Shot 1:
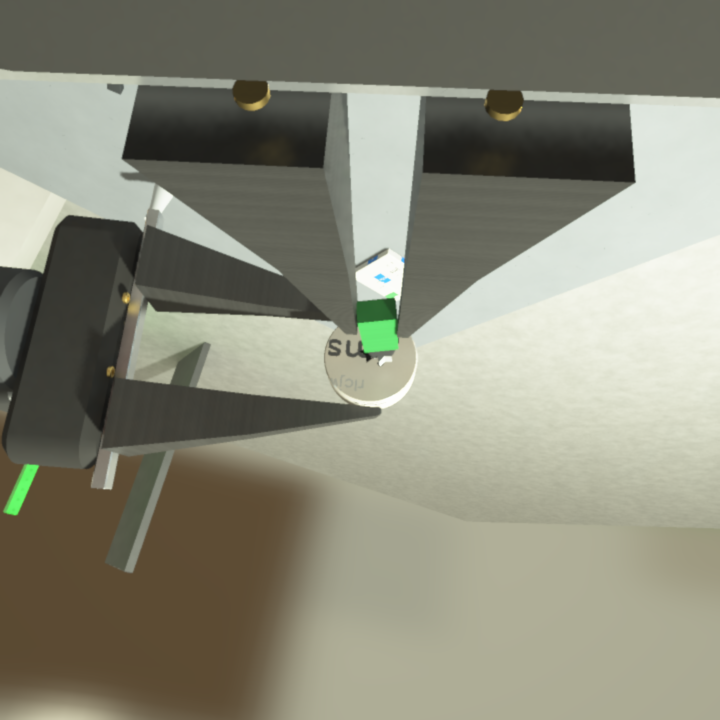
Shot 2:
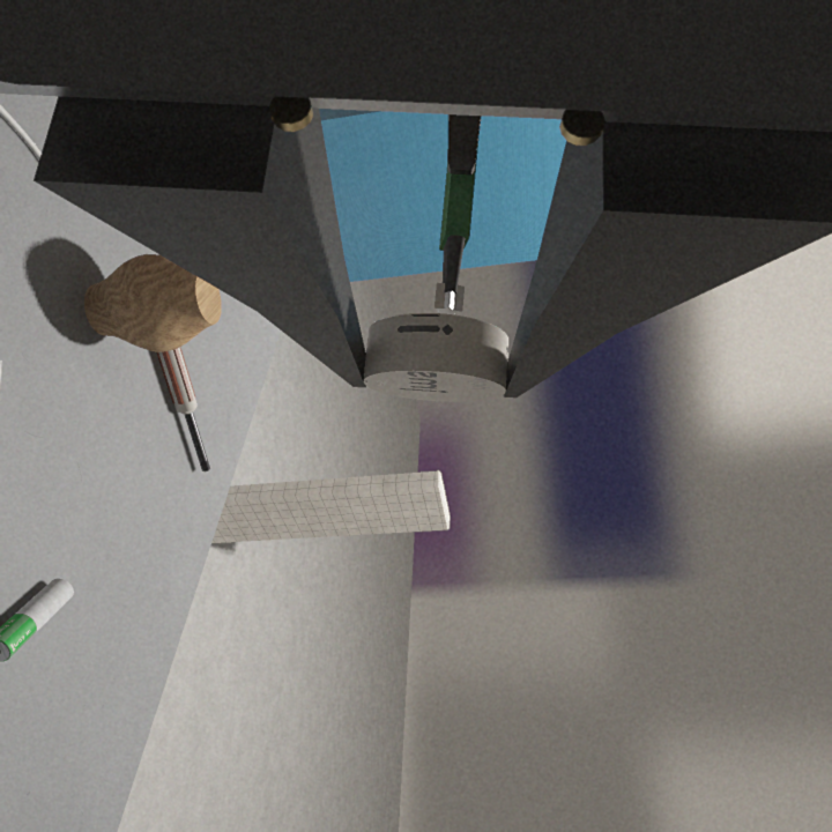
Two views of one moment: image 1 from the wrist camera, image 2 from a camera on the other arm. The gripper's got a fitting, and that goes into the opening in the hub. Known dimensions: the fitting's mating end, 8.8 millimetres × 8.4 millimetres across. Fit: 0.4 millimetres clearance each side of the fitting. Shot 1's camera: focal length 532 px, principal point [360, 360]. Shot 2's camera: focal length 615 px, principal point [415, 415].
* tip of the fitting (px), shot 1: [382, 356]
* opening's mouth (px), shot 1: [371, 352]
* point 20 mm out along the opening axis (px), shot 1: [370, 337]
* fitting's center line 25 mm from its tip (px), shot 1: [380, 339]
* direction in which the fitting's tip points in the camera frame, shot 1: [0.07, 0.25, 0.96]
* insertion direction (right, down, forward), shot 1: [0.03, 0.27, 0.96]
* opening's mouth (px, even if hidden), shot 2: [430, 335]
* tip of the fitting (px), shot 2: [447, 311]
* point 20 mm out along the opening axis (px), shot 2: [435, 271]
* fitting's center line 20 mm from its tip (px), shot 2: [453, 249]
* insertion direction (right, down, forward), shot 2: [-0.07, 0.98, -0.16]
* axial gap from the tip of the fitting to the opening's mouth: 10 mm
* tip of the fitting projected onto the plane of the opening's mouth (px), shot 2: [445, 341]
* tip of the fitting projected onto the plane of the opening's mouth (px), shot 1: [382, 362]

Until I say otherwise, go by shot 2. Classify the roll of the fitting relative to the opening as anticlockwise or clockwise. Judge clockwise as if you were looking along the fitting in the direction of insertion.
anticlockwise

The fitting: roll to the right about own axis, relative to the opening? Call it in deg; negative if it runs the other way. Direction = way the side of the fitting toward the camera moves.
8.8

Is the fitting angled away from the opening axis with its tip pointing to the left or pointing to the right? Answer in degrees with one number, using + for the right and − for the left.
-1.3

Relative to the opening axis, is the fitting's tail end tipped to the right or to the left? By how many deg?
1.3 degrees right

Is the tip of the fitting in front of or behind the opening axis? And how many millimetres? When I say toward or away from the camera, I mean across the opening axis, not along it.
5 mm behind

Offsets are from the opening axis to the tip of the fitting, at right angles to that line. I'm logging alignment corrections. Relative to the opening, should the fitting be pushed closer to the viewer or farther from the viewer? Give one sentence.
It should be pushed closer to the viewer.

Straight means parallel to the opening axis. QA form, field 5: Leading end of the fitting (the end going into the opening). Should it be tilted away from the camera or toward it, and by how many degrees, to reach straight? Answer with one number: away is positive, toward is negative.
-2.5°

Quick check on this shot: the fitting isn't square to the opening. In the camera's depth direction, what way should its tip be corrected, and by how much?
Toward the camera, 2.5°

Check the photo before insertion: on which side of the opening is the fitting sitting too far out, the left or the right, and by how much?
The right, 5 mm
